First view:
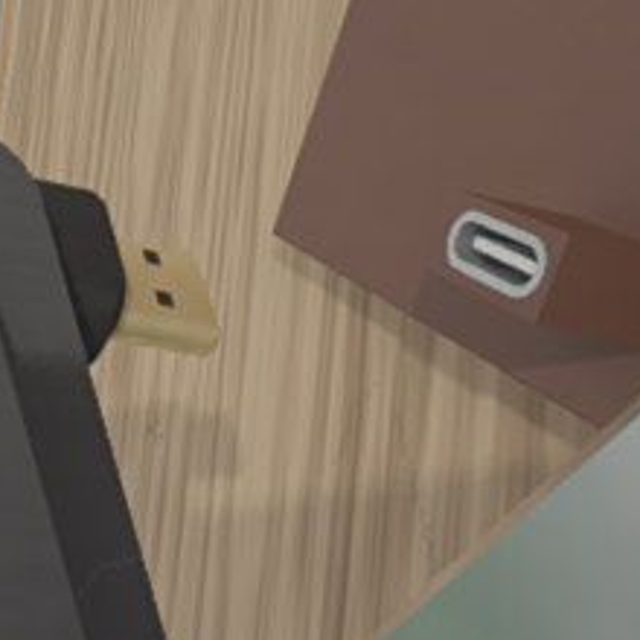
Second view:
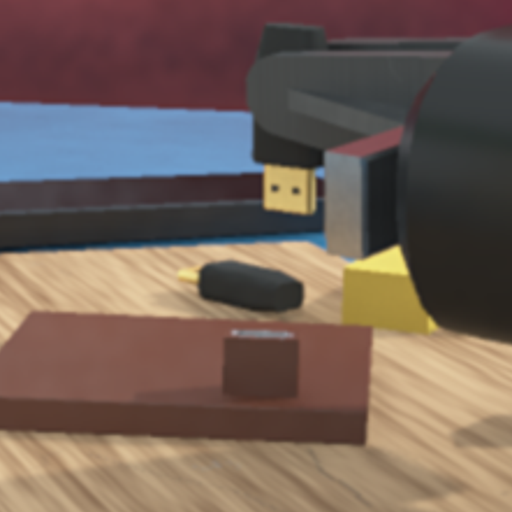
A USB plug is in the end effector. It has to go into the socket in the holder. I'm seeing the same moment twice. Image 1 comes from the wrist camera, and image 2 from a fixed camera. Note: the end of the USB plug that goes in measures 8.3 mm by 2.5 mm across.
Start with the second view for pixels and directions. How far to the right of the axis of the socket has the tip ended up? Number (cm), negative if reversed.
0.35

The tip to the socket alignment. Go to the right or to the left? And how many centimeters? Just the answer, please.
left, 0.35 cm

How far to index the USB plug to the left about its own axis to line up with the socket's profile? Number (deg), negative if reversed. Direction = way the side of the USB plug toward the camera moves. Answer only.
-25

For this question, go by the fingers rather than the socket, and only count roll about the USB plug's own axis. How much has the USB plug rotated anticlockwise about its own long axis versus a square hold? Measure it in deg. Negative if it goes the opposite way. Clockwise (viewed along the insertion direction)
9

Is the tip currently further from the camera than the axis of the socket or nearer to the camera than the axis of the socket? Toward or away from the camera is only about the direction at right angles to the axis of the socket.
nearer

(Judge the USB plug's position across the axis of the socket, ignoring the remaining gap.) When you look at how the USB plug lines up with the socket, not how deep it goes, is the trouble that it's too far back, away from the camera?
No

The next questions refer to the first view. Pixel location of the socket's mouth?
[494, 253]

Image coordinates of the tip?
[199, 303]

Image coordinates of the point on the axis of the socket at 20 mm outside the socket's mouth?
[215, 191]

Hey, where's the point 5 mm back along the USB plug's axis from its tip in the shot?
[123, 287]

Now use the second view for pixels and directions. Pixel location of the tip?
[288, 210]

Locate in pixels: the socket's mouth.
[262, 334]

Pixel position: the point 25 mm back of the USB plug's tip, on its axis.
[293, 41]

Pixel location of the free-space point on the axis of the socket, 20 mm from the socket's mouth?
[265, 206]

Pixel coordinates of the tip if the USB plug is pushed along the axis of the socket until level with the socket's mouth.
[285, 344]

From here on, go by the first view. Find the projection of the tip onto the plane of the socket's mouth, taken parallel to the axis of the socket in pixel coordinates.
[495, 362]
